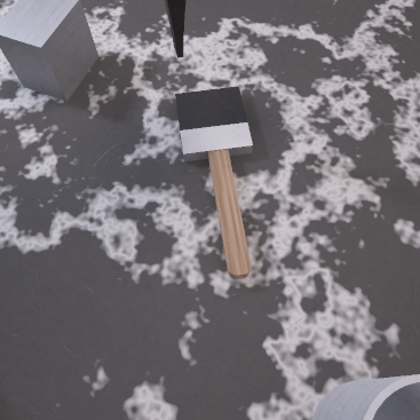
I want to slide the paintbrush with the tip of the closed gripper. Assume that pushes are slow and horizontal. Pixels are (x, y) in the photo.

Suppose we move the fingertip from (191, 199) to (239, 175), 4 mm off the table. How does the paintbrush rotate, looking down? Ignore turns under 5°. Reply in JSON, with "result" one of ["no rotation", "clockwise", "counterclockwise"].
{"result": "counterclockwise"}

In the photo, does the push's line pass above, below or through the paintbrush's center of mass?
Below it

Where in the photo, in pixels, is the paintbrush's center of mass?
(217, 151)
